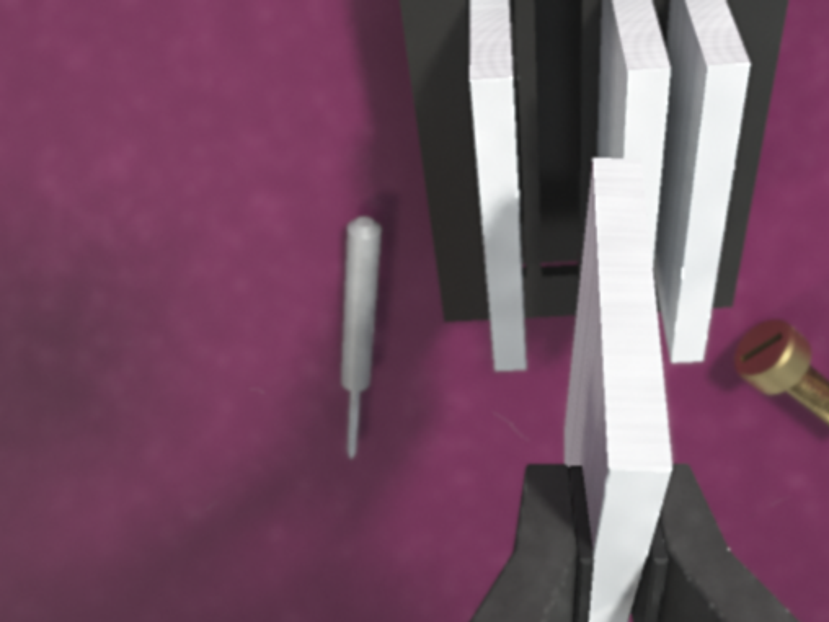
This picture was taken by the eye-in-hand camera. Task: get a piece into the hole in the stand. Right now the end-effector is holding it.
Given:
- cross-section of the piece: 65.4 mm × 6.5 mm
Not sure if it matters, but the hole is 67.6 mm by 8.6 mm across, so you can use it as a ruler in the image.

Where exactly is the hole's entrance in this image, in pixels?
(559, 148)

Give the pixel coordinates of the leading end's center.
(596, 318)

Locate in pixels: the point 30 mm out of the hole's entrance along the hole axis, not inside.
(569, 242)

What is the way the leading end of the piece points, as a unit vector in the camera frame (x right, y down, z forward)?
[0.03, -0.80, 0.60]

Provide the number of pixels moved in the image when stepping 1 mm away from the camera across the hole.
4.3

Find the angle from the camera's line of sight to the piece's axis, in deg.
48.2°

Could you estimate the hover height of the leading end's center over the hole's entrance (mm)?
50.3 mm

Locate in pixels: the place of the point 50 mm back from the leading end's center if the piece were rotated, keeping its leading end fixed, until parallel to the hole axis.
(630, 587)

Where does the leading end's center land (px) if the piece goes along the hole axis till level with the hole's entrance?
(574, 146)

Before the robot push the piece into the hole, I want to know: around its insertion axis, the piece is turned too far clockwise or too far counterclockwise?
Too far clockwise

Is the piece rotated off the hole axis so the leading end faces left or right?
right

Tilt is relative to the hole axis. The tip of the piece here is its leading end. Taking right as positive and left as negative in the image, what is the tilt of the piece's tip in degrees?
3.3°

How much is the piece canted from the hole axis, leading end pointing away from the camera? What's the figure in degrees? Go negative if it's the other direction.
-4.3

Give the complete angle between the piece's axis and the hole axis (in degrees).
5.4°
